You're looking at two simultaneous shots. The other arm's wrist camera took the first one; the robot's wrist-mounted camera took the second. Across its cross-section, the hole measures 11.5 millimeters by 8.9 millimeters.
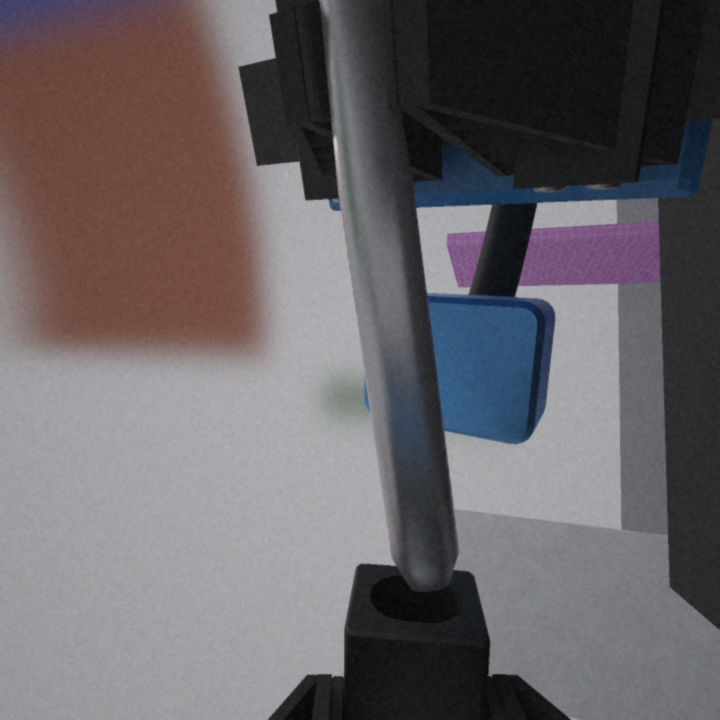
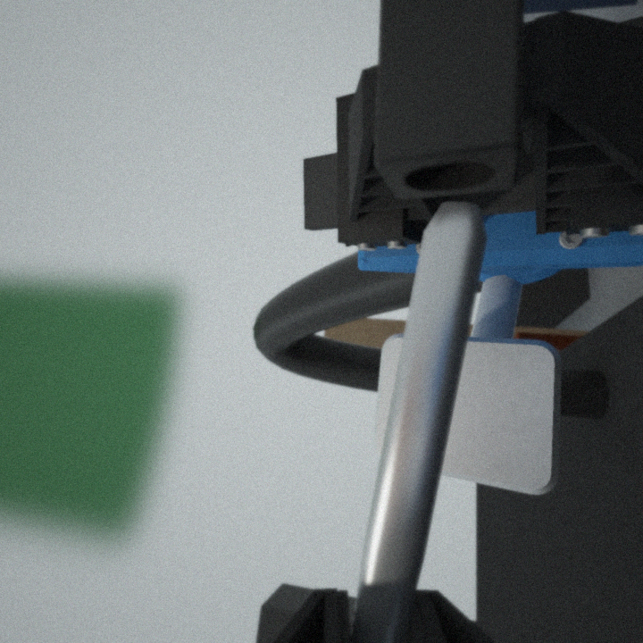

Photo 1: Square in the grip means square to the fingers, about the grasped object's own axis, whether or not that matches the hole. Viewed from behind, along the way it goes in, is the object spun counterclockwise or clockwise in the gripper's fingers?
counterclockwise

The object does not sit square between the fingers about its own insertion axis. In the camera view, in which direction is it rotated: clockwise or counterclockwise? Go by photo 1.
Counterclockwise

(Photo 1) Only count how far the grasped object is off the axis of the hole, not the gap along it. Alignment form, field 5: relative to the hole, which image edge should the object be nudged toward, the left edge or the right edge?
Left edge

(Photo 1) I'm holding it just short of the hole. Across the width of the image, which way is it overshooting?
To the right.

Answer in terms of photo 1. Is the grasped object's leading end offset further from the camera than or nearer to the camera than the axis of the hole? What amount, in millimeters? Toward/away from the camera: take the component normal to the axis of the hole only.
Nearer, 1.6 mm

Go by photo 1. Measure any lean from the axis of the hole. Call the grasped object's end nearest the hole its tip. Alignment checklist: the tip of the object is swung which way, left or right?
right

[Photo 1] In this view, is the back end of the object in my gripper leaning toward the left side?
Yes

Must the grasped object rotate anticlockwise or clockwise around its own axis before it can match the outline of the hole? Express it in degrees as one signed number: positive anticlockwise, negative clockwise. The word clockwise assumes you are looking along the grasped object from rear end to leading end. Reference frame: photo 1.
-4.8

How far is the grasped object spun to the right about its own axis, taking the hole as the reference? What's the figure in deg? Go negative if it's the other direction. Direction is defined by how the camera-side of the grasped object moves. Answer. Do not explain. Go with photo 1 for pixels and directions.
4.8
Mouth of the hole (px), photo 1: [415, 597]
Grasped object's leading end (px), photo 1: [429, 582]
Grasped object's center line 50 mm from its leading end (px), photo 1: [371, 156]
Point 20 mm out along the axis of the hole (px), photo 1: [420, 444]
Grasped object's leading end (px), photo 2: [460, 206]
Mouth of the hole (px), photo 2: [448, 177]
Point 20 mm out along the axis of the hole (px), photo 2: [443, 330]
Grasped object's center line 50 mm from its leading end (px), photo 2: [389, 569]
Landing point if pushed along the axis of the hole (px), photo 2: [461, 181]
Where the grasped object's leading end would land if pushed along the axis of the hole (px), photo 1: [428, 607]

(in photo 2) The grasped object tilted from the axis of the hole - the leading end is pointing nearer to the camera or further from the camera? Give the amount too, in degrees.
Nearer, 1.0°
